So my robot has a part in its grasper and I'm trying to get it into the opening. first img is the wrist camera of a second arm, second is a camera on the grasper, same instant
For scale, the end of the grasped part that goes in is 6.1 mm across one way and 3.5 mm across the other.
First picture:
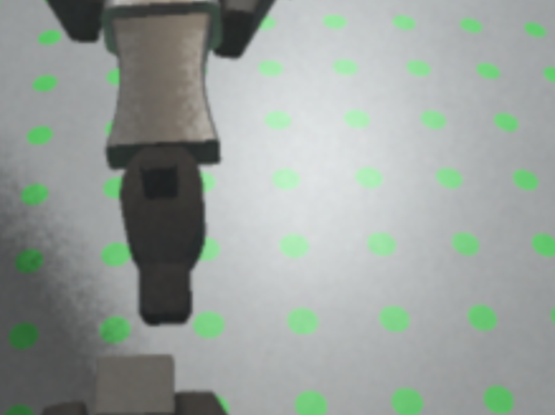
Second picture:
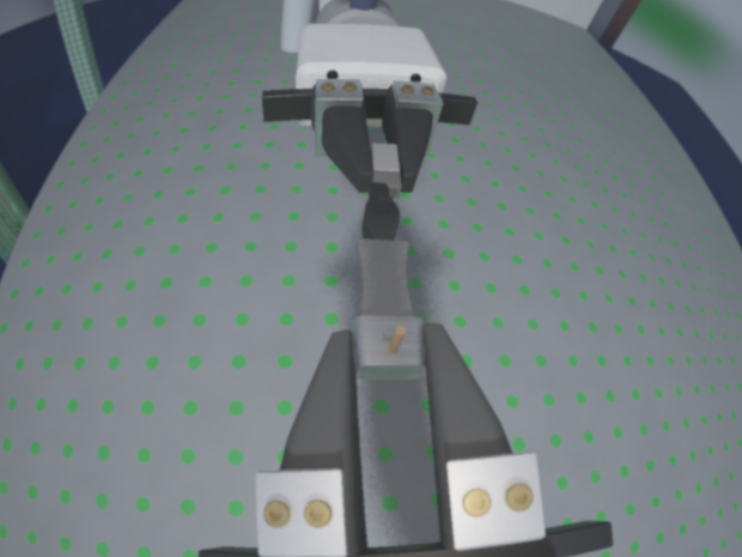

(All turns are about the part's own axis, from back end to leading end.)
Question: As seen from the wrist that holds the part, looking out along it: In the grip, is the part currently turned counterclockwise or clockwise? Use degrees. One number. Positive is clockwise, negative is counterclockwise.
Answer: 13
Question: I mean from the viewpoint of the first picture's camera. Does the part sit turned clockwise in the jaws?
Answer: no
